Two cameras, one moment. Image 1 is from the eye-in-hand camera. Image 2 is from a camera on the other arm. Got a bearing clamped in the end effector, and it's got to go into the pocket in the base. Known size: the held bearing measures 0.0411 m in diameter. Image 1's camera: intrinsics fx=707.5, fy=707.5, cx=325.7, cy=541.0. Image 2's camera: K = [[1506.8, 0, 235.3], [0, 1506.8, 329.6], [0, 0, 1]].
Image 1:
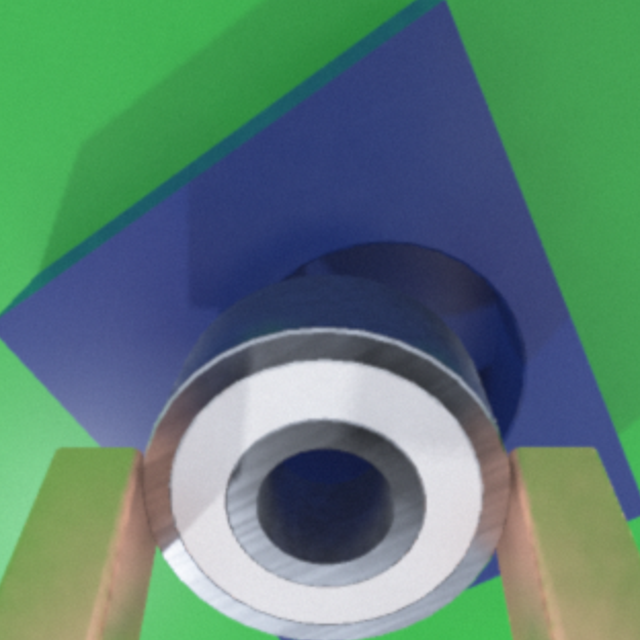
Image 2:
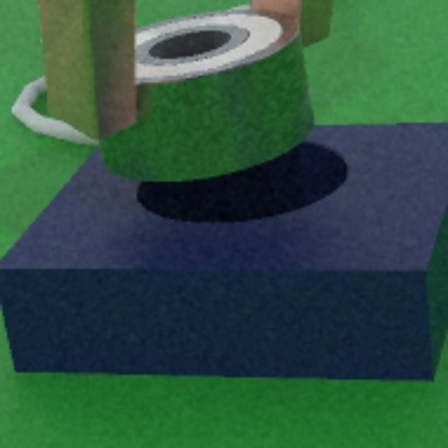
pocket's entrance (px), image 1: (379, 394)
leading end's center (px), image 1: (328, 433)
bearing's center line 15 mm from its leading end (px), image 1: (326, 493)
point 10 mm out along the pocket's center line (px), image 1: (384, 428)
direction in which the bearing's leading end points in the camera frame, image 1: [0.02, -0.58, 0.81]
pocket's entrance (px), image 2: (241, 177)
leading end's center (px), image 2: (208, 138)
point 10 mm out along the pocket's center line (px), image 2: (235, 129)
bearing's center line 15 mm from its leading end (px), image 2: (193, 62)
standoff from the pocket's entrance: 10.9 mm
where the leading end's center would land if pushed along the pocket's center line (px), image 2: (215, 191)
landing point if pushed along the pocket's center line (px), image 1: (327, 395)

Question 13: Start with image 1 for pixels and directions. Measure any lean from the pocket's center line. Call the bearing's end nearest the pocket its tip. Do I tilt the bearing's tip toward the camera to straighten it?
Yes.

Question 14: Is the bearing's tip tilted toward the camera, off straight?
No.
